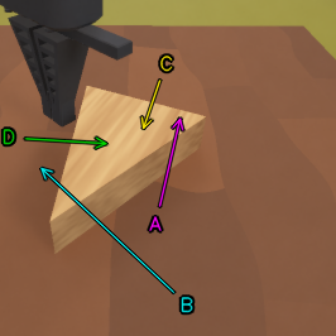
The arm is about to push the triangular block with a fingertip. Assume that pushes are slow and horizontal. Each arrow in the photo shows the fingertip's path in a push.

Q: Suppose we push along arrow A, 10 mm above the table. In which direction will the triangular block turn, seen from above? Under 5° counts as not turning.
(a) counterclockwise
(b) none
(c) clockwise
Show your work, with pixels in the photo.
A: The push goes from (159, 206) to (180, 119).
In the photo, it goes mostly up.
The center of mass is at (118, 147).
The push's line passes right of the center of mass.
Pushing up, right of the center of mass, turns it counterclockwise.
Answer: a
